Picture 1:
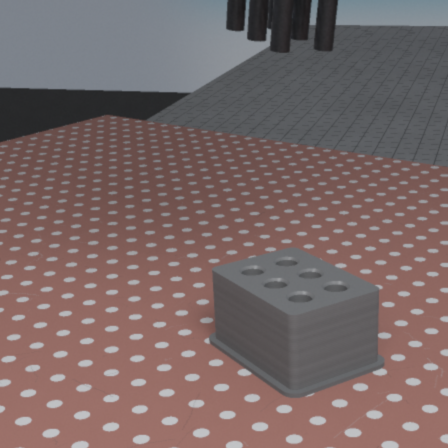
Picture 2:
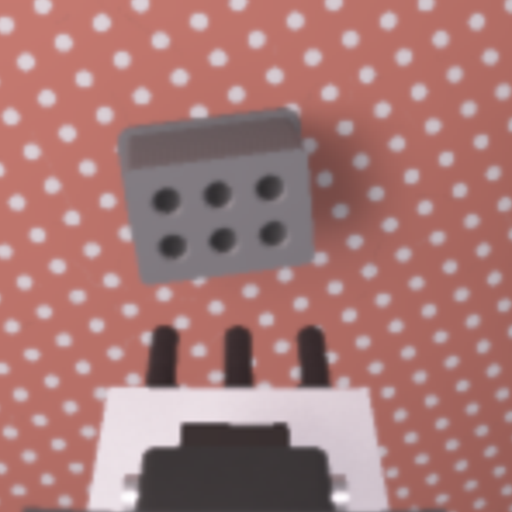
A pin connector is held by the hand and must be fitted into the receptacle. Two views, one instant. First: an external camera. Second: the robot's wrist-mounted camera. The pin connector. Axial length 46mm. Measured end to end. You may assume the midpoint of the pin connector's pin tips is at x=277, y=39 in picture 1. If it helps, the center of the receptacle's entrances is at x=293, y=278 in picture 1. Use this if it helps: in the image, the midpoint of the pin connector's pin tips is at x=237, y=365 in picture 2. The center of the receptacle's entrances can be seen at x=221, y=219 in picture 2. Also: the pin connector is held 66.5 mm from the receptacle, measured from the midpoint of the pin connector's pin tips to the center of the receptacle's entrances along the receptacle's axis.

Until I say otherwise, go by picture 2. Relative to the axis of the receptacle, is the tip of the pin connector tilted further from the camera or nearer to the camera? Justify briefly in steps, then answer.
If it were straight, the pin connector would be seen about 35° from end-on
It's seen about 38° from end-on
Its tail end leans 38 - 35 = 3° further from the camera, so its tip points nearer to the camera
=> Nearer
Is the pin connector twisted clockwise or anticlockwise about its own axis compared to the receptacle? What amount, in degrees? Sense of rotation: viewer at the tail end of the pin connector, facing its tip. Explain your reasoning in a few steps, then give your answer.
Across its tip, its midline runs from x=156, y=364 to x=318, y=364
Matched to the receptacle, that would run from x=157, y=370 to x=318, y=358
So it's rolled about 5° clockwise
=> Clockwise, 5°
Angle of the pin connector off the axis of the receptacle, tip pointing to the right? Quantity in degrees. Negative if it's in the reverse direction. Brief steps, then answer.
Tip at x=237, y=365
10 mm back along its center line: x=237, y=403
If it were straight, that would be at x=244, y=400
The difference has a component of 6.9 px to the left
At about 6.27 px/mm, that's 6.9 / 6.27 = 1.1 mm
Its tail end leans asin(1.1 / 10) = 6° that way, so its tip points to the right
=> 6
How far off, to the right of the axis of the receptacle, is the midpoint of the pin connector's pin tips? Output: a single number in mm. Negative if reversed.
-2.3
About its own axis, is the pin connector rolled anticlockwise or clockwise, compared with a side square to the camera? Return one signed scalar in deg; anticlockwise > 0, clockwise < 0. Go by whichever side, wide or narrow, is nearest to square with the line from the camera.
0
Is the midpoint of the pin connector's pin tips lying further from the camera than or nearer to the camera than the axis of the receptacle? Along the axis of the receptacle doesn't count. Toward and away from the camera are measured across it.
Nearer
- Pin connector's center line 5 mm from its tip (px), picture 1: x=279, y=18
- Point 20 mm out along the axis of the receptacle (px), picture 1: x=292, y=210
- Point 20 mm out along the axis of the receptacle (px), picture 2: x=230, y=259
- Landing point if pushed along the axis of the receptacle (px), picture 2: x=208, y=200
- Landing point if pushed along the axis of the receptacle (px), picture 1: x=283, y=285
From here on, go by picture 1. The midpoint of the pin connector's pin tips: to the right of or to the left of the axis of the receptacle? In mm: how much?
Left, 2.8 mm
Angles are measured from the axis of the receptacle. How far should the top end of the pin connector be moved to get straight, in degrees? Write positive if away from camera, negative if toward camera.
+3°
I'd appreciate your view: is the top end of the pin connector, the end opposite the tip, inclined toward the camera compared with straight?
Yes
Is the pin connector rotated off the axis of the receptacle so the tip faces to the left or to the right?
Left
